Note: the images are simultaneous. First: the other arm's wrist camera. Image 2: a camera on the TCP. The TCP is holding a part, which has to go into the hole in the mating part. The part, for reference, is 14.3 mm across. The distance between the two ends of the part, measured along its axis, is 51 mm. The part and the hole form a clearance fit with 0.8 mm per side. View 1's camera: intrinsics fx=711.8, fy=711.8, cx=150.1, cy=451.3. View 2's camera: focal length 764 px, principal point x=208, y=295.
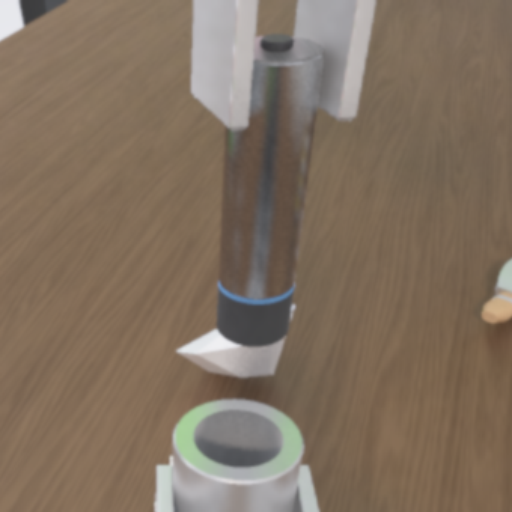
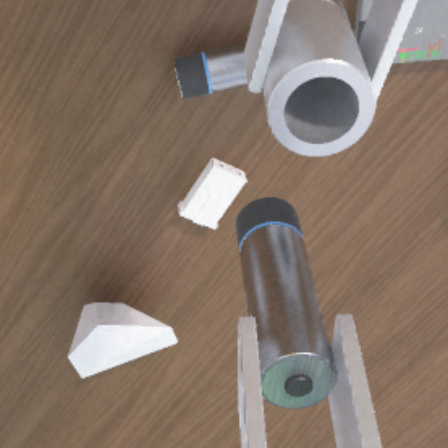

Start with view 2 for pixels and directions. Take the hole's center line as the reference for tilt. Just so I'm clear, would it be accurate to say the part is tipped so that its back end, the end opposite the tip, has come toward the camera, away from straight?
Yes

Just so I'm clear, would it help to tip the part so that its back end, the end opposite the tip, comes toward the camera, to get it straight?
No

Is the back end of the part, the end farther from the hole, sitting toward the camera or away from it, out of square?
Toward the camera

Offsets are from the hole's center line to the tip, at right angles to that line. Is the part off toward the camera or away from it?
away

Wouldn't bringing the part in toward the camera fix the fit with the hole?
Yes

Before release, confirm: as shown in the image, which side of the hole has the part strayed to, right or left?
Left

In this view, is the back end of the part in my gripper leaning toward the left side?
No
